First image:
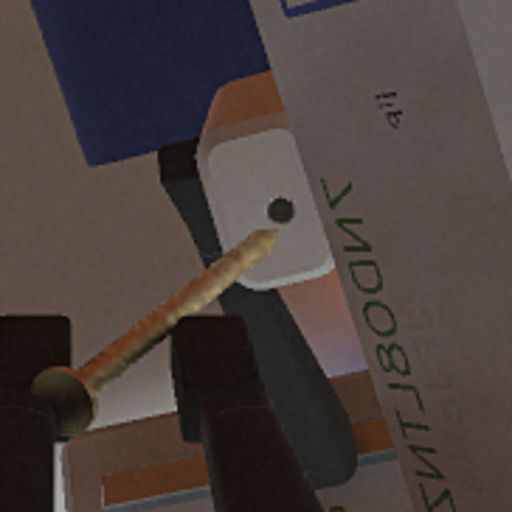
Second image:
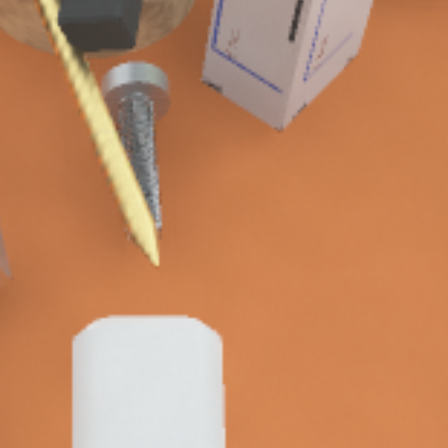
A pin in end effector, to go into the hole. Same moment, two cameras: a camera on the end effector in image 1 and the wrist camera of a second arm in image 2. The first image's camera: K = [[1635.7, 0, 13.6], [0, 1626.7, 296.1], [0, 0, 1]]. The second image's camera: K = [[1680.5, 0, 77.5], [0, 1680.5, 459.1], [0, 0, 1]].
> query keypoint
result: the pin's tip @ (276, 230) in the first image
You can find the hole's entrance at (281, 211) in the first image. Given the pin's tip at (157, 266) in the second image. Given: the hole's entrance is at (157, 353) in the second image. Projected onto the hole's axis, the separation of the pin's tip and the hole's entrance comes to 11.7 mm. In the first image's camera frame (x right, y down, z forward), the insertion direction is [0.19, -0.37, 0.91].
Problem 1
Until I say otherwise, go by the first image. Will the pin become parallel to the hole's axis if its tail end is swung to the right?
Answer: Yes
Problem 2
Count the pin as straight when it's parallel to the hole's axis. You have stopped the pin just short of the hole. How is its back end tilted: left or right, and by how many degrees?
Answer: Left, 19°
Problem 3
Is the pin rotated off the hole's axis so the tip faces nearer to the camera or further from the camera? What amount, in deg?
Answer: Nearer, 2°
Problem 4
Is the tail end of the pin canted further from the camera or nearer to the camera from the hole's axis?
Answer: Further
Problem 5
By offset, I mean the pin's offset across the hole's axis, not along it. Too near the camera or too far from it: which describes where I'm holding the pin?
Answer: Too near the camera.
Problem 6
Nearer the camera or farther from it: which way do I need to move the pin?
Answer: Farther from it.
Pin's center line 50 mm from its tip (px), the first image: (102, 370)
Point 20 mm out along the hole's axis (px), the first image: (274, 261)
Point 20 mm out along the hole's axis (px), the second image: (154, 198)
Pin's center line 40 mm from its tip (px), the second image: (53, 12)
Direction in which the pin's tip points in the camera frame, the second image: [0.31, 0.85, -0.43]
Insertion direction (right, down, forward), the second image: [0.00, 0.93, -0.36]
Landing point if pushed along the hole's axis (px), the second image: (159, 358)
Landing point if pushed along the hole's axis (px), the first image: (280, 202)
